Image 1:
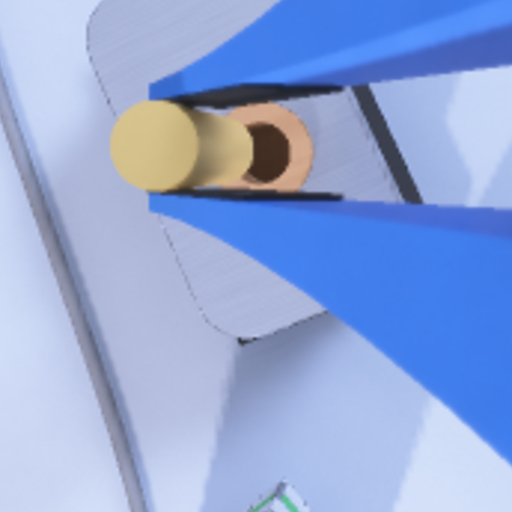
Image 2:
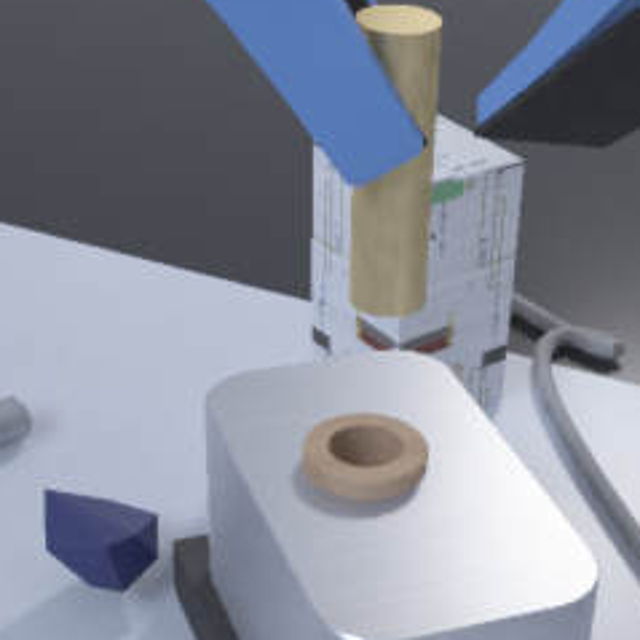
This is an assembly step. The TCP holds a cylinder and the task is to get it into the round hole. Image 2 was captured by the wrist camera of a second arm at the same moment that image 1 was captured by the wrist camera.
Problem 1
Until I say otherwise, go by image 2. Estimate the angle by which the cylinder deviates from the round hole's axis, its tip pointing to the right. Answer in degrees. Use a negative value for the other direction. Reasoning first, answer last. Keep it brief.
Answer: Tip at (387, 299)
30 mm back along its center line: (394, 129)
If it were straight, that would be at (394, 129)
The difference has a component of 0.0 px to the left
At about 6.37 px/mm, that's 0.0 / 6.37 = 0.0 mm
Its tail end leans asin(0.0 / 30) = 0° that way
=> 0
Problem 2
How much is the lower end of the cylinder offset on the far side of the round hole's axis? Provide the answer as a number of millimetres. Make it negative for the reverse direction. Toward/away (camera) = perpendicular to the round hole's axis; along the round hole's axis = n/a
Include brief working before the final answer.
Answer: Tip at (387, 299), round hole at (365, 445)
Gap along the axis ≈ 29.9 mm
Pushed straight in, it lands at (381, 447)
Its miss has a component of 1.0 px nearer to the camera
Scale that way ≈ 3.1 px/mm
Offset = 1.0 / 3.1 = 0.3 mm
=> -0.3
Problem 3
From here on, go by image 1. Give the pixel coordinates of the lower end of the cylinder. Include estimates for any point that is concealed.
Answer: (219, 150)
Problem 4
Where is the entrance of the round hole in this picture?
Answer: (259, 153)
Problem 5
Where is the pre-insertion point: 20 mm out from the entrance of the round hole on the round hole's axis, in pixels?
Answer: (243, 151)
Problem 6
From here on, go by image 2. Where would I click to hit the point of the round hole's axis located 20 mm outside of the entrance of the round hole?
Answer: (369, 348)
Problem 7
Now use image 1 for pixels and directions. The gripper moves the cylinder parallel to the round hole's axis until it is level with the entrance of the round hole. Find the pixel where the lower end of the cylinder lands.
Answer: (246, 152)
